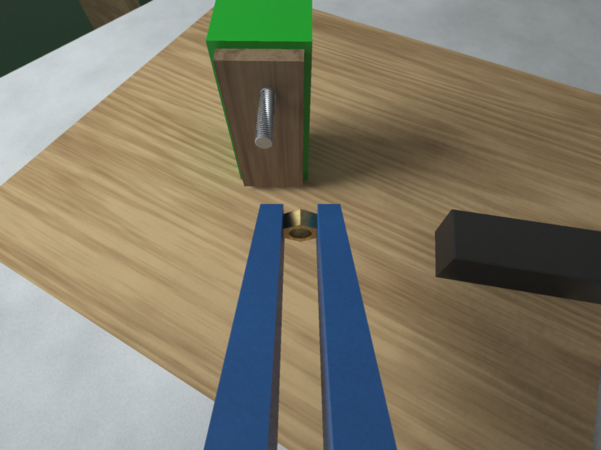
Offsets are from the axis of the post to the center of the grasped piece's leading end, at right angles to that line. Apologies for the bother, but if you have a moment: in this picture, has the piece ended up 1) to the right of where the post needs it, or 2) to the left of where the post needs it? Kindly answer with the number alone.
1

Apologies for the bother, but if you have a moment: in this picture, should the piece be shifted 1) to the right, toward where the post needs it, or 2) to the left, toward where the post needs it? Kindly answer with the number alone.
2

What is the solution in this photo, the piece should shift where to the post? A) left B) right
A
